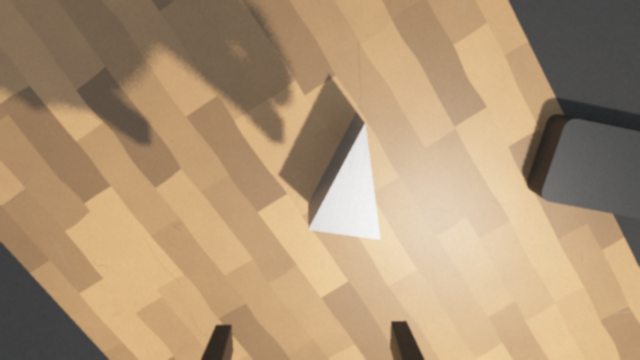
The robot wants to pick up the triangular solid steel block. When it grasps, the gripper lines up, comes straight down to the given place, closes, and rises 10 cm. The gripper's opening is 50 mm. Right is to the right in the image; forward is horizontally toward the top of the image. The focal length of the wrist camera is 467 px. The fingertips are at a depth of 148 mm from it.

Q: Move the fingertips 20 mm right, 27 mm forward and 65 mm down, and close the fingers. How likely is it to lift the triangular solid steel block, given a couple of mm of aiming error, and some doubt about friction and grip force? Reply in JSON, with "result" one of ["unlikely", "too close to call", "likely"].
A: {"result": "too close to call"}

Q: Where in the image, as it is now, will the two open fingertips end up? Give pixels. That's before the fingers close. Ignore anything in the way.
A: [298, 193] and [412, 191]
